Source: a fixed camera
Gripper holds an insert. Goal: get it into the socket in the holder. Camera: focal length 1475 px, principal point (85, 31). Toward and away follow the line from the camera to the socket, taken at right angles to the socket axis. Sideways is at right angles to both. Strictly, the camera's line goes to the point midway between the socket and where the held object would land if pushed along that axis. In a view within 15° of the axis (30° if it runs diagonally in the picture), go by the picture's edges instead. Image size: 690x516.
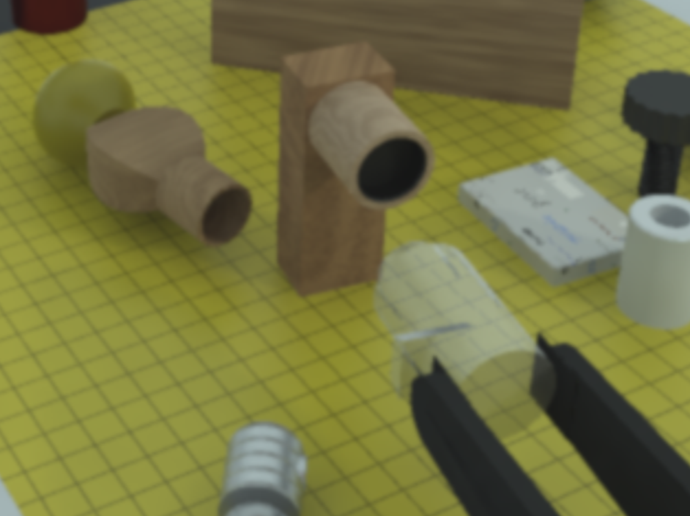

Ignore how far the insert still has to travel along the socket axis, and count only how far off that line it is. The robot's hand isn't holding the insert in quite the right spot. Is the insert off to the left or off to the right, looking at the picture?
It's off to the left.
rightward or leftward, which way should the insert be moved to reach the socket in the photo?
rightward
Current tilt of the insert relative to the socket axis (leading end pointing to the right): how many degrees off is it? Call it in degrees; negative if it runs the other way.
1
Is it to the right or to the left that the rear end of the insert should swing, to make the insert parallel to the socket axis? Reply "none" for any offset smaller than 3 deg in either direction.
none
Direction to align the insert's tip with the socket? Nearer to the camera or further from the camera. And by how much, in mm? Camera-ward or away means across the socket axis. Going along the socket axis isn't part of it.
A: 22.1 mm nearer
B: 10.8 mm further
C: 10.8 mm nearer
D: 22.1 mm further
C
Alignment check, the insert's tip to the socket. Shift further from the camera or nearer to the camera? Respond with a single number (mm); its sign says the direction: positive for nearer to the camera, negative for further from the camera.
10.8
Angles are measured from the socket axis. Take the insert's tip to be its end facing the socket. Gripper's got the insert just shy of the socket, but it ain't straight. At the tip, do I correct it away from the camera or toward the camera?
Toward
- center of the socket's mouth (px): (392, 170)
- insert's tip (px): (409, 270)
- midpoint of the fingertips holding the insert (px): (482, 374)
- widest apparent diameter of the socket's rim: 72 px
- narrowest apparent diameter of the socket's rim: 53 px
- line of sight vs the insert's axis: 44 deg
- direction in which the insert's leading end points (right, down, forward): [-0.24, -0.44, 0.87]
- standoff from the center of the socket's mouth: 21.7 mm
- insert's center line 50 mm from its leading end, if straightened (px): (509, 397)
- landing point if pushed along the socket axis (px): (373, 224)
